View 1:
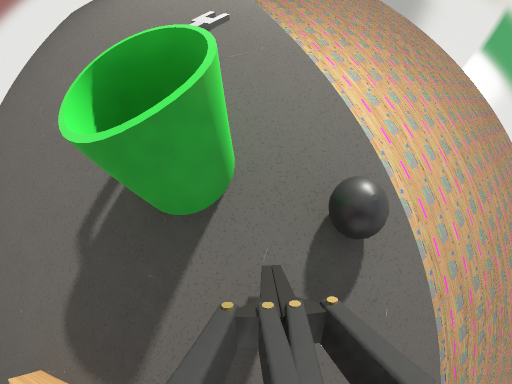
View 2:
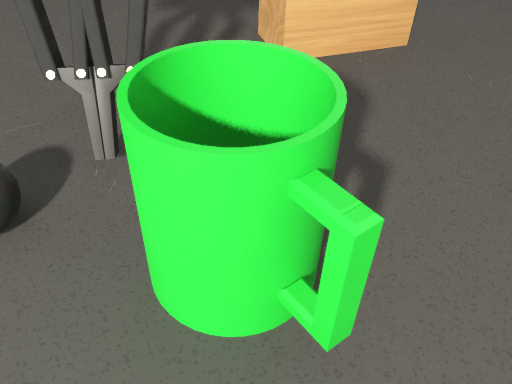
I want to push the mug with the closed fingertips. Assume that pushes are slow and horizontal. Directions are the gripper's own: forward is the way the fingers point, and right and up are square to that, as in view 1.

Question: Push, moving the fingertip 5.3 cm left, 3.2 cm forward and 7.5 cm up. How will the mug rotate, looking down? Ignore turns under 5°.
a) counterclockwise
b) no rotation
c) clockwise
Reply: a

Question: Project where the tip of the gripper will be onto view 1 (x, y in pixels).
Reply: (194, 157)

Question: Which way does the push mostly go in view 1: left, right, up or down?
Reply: up

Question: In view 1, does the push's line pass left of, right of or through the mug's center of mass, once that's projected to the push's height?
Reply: Right of it

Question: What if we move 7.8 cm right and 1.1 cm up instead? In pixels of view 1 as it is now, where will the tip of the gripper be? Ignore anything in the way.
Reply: (385, 251)

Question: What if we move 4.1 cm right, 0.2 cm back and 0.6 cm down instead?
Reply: (335, 283)

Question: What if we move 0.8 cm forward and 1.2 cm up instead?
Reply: (270, 256)

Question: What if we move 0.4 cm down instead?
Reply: (270, 283)

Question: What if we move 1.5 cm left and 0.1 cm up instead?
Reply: (246, 277)
